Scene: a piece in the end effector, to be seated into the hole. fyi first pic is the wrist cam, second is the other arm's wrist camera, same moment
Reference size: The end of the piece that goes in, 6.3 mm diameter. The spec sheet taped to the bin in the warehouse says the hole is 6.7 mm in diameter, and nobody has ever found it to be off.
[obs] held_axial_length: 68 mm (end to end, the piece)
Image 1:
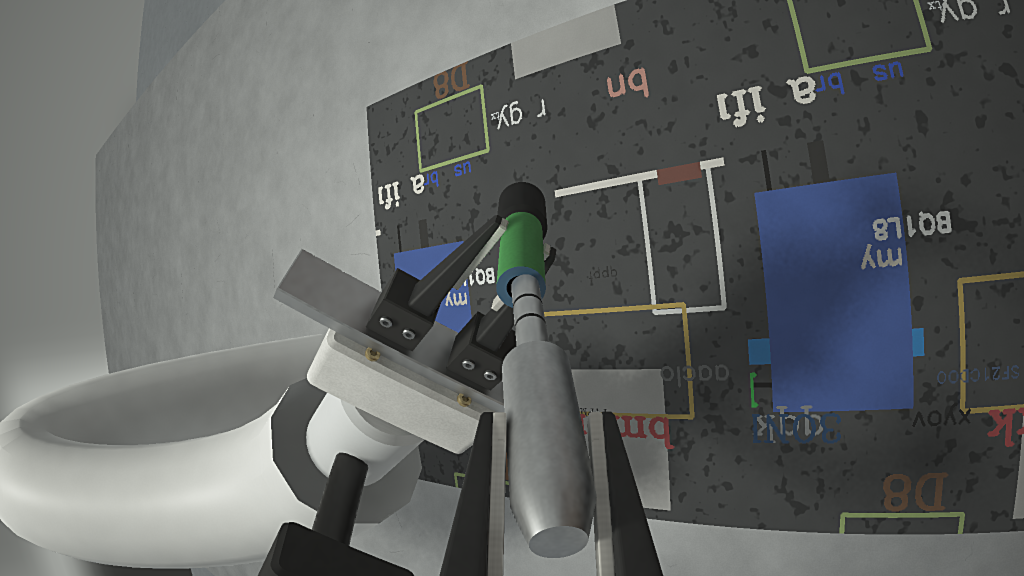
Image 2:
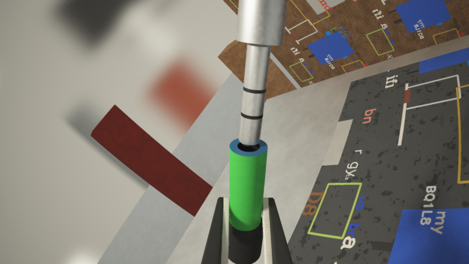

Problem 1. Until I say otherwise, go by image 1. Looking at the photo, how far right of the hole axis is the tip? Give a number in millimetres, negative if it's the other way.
0.9

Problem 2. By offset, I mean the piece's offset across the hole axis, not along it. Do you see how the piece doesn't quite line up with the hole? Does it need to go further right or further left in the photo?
It needs to go further left.

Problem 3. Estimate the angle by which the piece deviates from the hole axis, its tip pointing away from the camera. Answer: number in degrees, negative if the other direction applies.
-0.6

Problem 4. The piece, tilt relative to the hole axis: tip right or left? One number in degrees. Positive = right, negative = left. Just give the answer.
-3.9

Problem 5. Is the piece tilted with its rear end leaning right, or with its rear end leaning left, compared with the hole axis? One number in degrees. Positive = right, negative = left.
3.9

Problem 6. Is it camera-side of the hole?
Yes.

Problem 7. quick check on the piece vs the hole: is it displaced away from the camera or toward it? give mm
toward the camera, 1.2 mm
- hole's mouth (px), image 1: [521, 288]
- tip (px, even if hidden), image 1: [525, 284]
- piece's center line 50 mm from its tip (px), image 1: [546, 447]
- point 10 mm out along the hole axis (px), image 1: [520, 312]
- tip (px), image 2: [248, 142]
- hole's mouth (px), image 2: [248, 146]
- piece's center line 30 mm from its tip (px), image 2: [259, 41]
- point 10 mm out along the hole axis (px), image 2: [249, 115]
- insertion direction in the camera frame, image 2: [-0.01, 0.90, 0.44]
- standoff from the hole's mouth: 0.3 mm
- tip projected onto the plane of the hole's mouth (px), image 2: [248, 143]
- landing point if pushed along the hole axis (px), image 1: [525, 283]
